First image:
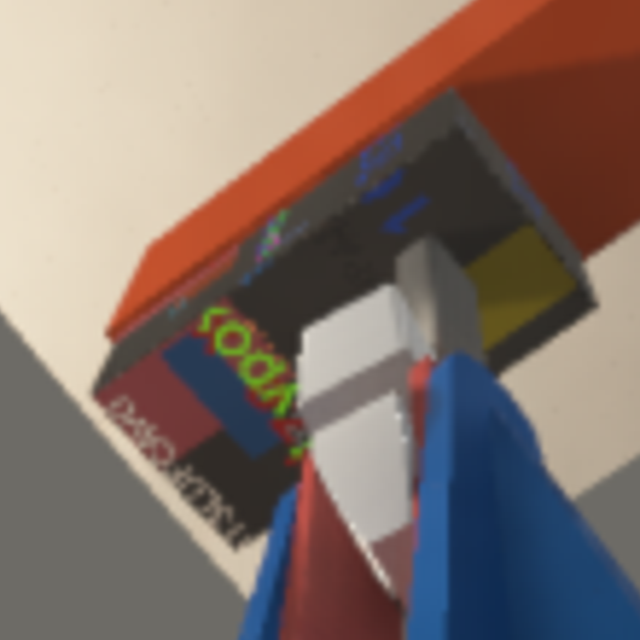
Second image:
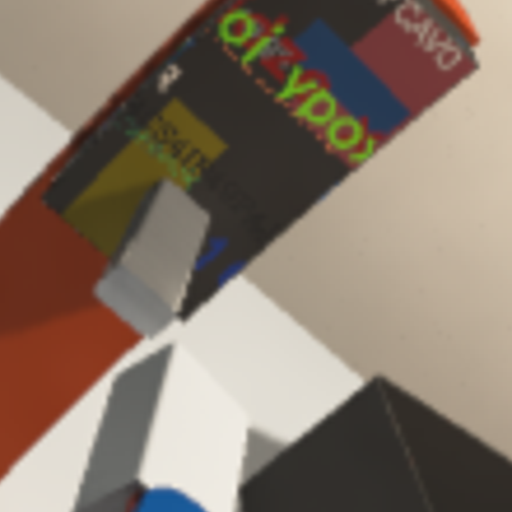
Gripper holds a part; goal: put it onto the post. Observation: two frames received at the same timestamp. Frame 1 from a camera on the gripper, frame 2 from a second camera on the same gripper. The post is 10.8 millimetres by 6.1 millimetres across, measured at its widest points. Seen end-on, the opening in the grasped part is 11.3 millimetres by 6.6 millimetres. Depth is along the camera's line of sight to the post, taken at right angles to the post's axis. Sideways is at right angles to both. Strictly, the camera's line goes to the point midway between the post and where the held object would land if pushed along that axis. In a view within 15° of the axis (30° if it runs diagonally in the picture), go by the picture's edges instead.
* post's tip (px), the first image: (445, 392)
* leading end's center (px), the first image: (383, 371)
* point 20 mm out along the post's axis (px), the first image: (450, 481)
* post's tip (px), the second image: (135, 302)
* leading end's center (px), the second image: (182, 397)
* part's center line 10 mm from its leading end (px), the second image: (169, 449)
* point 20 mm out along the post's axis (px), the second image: (106, 374)
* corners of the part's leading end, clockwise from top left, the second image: (112, 375), (176, 337), (252, 418), (188, 451)
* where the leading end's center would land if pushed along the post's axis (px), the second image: (195, 352)
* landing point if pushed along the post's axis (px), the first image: (384, 323)
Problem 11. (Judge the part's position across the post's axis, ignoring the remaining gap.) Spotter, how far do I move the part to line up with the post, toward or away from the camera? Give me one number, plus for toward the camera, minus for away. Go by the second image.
+4.3 mm
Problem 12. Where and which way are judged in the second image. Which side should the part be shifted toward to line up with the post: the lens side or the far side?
the lens side
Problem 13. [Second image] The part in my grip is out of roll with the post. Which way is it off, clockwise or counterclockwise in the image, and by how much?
Clockwise, by 9.6°.
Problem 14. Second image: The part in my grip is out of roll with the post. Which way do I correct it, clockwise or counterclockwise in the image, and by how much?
Counterclockwise, by 9.6°.
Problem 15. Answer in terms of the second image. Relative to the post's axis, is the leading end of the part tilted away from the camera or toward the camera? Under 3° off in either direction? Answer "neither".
toward
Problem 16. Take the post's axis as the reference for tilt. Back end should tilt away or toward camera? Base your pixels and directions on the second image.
toward
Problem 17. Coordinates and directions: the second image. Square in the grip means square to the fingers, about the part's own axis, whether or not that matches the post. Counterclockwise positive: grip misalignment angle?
-15.2°
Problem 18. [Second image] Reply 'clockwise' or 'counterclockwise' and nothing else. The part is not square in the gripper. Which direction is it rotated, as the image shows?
clockwise
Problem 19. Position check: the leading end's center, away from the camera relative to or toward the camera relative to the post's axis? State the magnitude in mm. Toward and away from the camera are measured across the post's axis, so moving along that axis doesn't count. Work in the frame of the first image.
toward, 8.5 mm
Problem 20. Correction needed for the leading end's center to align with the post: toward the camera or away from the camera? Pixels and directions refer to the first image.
away
